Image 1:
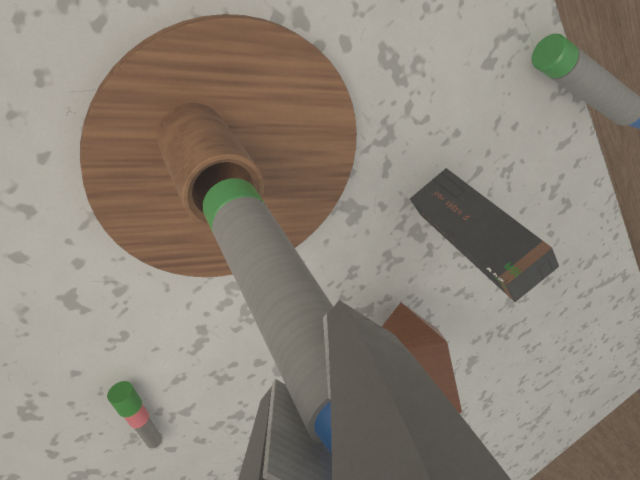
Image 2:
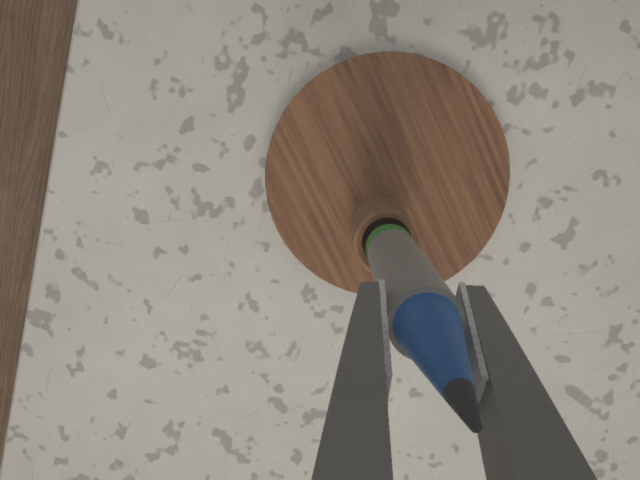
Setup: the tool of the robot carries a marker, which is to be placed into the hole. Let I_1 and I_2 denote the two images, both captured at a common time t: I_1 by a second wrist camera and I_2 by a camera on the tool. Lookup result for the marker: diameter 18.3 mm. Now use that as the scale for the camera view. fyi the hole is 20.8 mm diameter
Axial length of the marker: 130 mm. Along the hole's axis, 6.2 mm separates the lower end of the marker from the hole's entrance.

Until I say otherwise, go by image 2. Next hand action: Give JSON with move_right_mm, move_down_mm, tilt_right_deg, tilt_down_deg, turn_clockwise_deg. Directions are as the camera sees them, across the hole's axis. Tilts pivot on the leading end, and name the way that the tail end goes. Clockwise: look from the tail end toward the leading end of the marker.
{"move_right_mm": 0.0, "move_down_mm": 0.1, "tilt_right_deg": 0, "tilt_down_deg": 0, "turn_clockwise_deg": 0}
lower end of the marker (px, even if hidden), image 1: [230, 202]
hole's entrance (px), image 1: [224, 193]
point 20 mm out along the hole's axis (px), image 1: [242, 224]
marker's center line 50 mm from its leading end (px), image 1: [285, 299]
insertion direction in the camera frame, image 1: [-0.41, -0.54, 0.74]
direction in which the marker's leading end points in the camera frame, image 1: [-0.40, -0.54, 0.74]
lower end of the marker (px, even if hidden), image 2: [389, 246]
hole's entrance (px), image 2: [387, 243]
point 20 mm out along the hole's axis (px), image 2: [392, 254]
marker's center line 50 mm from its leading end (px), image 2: [405, 281]
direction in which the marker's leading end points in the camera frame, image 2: [0.03, -0.20, 0.98]
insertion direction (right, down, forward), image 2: [0.03, -0.20, 0.98]
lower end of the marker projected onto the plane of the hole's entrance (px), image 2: [387, 243]
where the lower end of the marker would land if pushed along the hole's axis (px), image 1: [224, 193]
